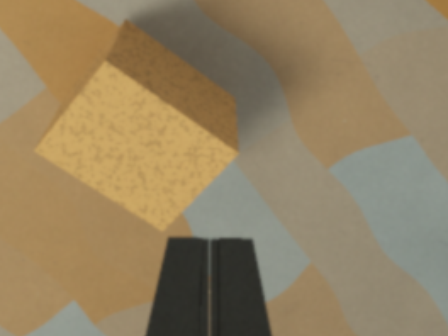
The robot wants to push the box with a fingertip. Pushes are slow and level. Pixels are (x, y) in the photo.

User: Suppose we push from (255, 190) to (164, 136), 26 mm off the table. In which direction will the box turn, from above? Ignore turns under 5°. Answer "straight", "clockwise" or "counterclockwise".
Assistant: straight

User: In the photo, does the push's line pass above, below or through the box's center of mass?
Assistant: Through it

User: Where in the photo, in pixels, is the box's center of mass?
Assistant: (143, 122)
